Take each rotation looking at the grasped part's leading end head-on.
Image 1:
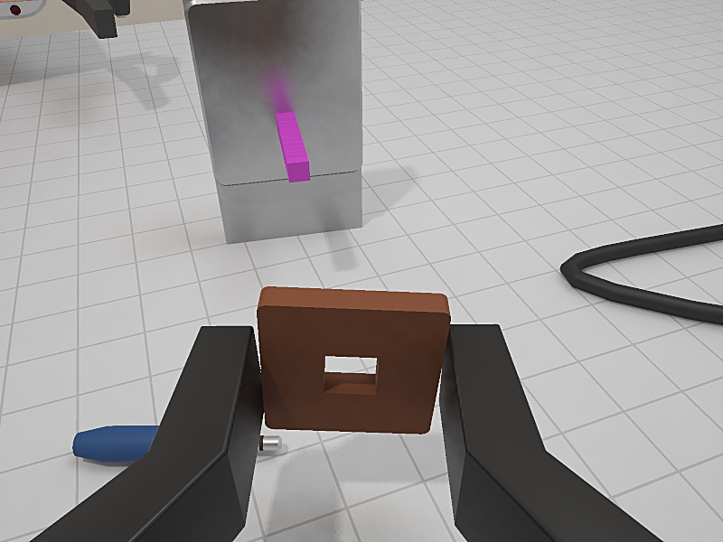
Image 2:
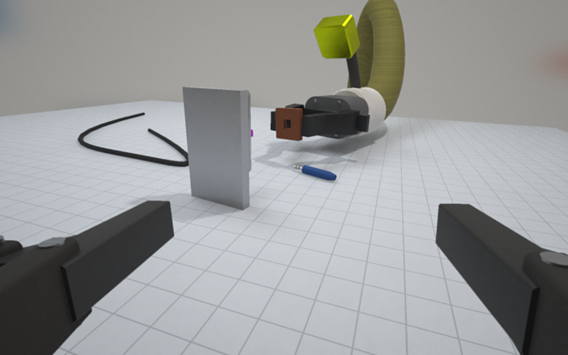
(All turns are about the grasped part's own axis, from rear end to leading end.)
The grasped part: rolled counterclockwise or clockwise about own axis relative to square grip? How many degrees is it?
4° counterclockwise
